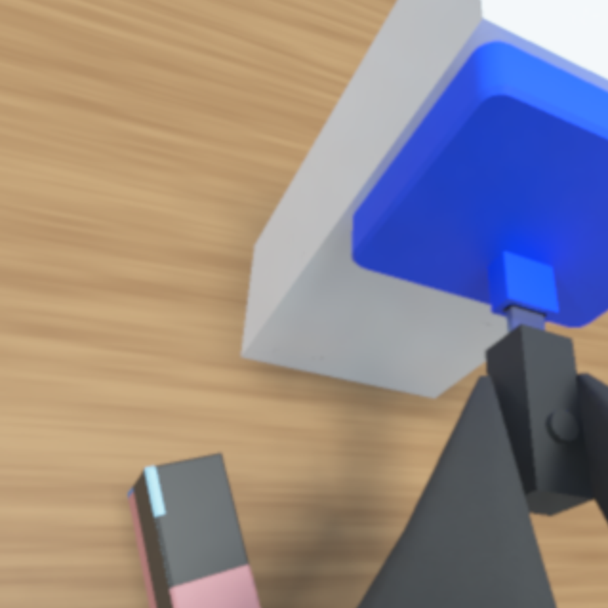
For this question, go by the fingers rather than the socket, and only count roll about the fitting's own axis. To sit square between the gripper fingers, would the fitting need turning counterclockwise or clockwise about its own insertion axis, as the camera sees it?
Counterclockwise
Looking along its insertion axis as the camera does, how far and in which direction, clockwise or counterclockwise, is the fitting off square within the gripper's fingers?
It's 30.4° clockwise off square in the fingers.
